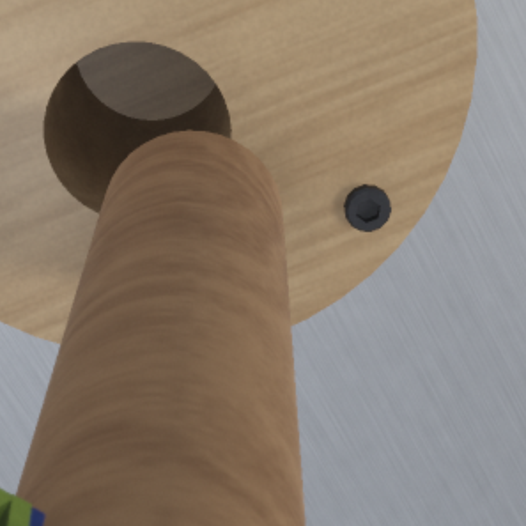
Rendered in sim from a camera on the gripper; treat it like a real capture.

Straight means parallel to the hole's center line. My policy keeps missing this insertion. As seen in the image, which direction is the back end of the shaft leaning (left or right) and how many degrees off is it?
Left, 2 degrees

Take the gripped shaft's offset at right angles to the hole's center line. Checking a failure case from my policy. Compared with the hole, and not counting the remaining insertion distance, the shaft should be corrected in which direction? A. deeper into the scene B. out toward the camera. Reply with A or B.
B

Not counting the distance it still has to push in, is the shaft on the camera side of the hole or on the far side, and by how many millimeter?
On the far side, 9.5 mm.

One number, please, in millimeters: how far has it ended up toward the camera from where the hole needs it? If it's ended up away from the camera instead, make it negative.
-9.5 mm

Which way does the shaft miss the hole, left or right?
right

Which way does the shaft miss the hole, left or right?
right

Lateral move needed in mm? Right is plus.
-8.5 mm
